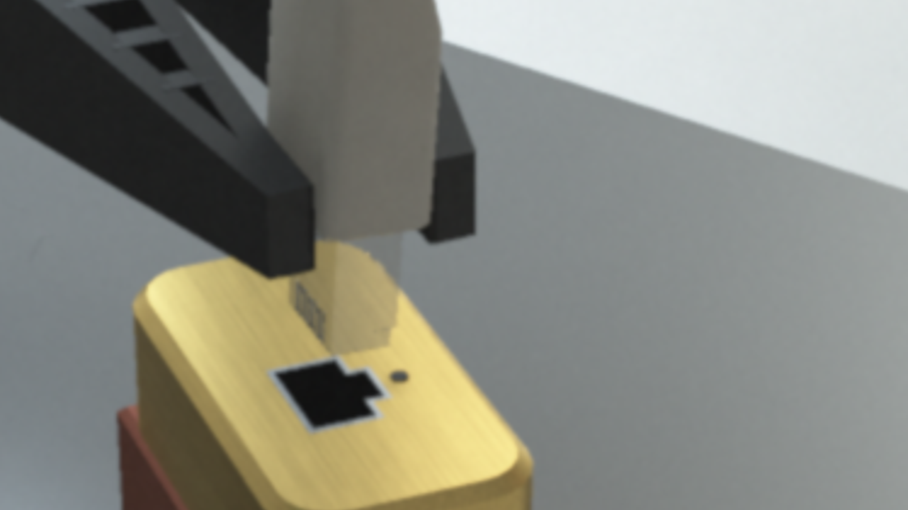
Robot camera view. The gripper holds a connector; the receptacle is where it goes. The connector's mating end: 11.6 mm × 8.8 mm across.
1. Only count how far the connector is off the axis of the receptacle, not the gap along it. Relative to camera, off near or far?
Near
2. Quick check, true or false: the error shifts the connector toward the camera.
True
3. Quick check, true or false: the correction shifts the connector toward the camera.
False
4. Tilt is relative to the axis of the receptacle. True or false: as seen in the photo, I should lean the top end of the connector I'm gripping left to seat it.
True
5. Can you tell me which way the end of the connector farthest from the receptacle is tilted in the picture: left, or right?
Right
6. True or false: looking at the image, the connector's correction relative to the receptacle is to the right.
False
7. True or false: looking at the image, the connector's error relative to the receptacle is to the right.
True
